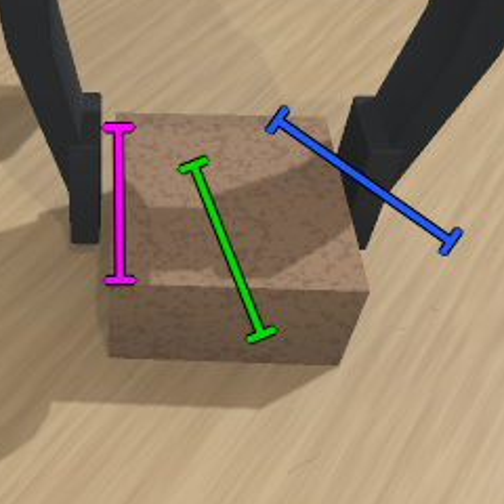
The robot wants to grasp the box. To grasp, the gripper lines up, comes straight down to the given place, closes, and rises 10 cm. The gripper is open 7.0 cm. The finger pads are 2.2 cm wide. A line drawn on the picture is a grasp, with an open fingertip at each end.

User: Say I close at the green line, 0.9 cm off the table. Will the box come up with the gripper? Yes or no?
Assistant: No
